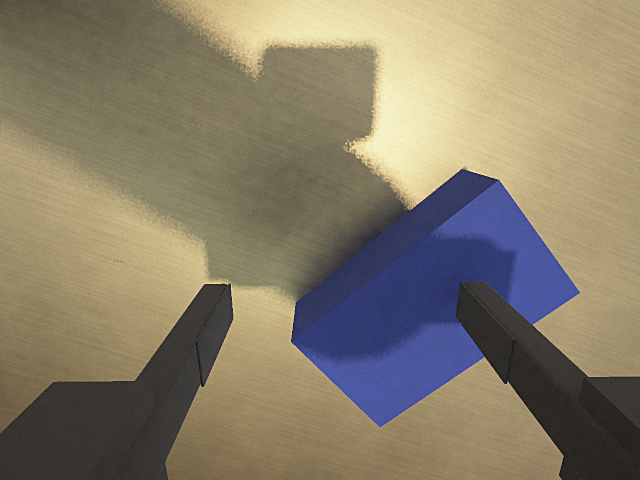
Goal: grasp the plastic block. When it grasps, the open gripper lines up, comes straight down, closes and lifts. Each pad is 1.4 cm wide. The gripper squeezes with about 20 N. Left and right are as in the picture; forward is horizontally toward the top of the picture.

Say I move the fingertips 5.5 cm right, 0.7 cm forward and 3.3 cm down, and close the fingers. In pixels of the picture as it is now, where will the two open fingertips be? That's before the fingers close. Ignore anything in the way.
[368, 253] and [552, 252]

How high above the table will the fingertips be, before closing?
1.4 cm

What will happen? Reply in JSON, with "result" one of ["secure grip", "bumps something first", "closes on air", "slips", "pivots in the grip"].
{"result": "bumps something first"}
